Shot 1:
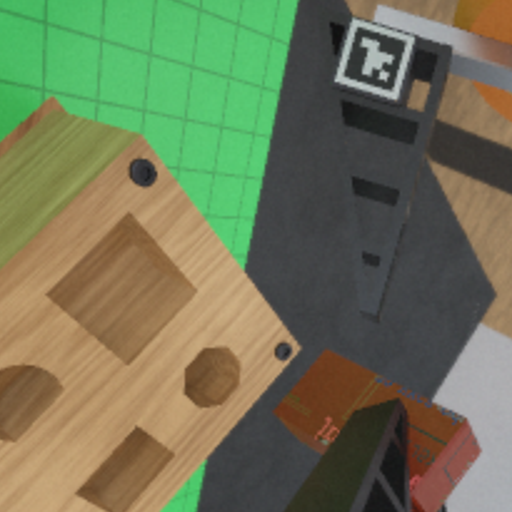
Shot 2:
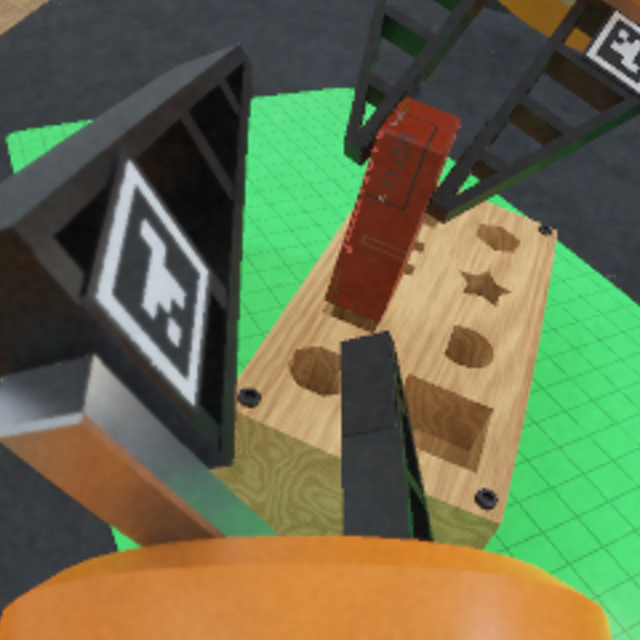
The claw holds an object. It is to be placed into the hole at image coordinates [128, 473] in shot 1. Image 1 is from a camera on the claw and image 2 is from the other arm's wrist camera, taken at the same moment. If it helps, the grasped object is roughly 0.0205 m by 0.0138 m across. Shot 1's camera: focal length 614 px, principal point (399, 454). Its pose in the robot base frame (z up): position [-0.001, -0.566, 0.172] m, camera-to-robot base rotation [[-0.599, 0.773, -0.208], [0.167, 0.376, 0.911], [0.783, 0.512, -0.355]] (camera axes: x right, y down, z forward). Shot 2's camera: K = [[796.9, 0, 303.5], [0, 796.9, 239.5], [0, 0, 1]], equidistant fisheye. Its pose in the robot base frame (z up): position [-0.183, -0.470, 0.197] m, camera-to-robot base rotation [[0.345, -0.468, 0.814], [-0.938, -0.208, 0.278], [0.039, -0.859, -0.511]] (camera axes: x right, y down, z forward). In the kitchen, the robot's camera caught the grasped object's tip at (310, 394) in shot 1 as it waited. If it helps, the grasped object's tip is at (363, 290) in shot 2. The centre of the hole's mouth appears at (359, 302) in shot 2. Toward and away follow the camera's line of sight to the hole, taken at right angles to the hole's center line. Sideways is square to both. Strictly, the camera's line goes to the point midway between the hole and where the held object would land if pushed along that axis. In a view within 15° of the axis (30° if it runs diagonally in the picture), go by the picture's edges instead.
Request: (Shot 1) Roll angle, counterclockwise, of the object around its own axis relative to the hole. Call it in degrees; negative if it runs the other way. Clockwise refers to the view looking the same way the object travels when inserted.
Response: 0.0
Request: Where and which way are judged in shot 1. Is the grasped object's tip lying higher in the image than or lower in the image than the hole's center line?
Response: Higher
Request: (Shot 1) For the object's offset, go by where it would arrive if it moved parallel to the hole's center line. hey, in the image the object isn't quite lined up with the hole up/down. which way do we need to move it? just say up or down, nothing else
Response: down
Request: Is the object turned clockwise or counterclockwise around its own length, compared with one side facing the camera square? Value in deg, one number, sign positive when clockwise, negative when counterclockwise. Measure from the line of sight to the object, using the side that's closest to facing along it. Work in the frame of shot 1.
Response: 15.2
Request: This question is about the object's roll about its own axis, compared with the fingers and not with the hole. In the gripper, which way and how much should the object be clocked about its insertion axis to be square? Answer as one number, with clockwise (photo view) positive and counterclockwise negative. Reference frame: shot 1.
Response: 8.3°
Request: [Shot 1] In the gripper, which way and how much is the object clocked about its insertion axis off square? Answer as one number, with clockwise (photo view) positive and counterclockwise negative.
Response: -8.3°
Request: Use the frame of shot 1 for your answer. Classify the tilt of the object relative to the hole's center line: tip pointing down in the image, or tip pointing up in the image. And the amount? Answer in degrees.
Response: 0.0°
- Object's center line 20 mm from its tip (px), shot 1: (365, 425)
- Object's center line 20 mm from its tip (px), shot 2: (388, 221)
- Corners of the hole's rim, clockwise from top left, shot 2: (345, 272), (394, 292), (373, 334), (321, 312)
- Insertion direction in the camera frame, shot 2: [-0.23, 0.80, 0.56]
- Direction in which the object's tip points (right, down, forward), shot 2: [-0.23, 0.80, 0.56]
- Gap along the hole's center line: 37 mm
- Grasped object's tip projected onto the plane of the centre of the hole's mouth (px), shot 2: (325, 396)
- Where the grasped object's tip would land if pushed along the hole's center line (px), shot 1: (225, 346)
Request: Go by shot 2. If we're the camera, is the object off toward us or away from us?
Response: toward us
